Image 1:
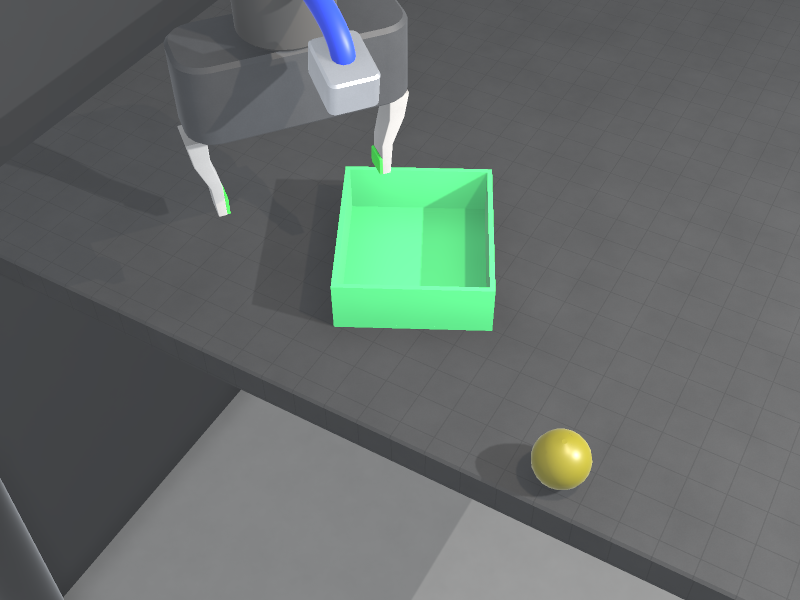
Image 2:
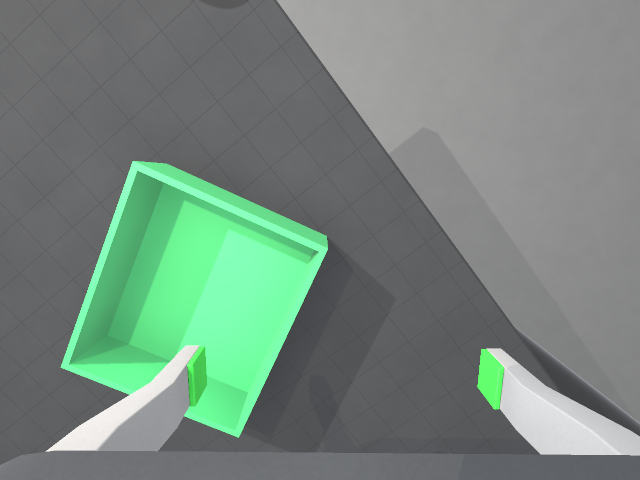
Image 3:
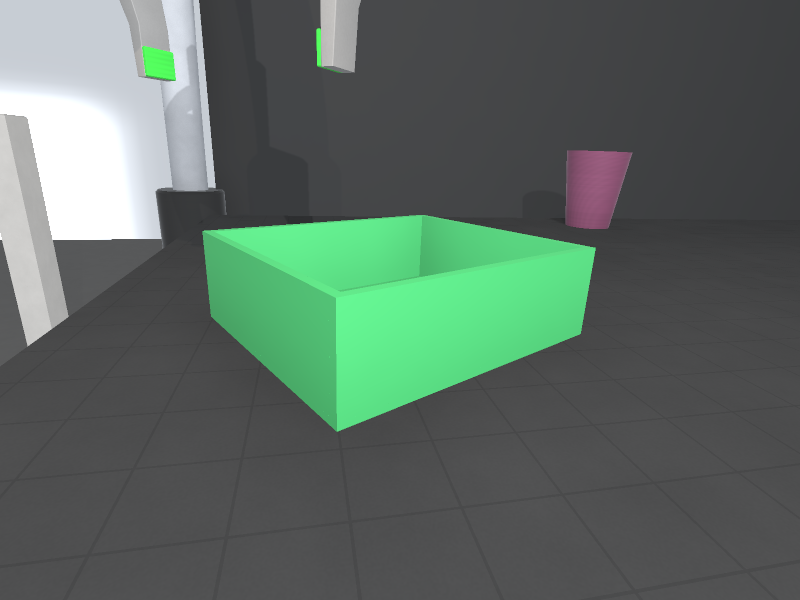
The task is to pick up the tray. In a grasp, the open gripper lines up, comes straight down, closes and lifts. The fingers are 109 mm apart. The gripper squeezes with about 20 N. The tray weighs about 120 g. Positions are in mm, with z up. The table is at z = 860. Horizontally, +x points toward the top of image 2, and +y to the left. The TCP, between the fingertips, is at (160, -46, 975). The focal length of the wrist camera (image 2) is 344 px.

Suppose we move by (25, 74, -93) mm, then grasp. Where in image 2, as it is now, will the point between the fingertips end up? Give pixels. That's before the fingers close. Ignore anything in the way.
(221, 253)

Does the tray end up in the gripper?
No

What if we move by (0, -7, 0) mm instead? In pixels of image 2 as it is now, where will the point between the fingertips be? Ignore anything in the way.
(359, 366)

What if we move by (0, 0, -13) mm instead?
(340, 350)

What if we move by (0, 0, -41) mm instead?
(337, 323)

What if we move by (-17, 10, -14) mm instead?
(318, 385)

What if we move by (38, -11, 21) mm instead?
(384, 294)

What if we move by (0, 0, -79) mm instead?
(334, 297)

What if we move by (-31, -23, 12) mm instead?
(404, 458)

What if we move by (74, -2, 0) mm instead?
(351, 177)
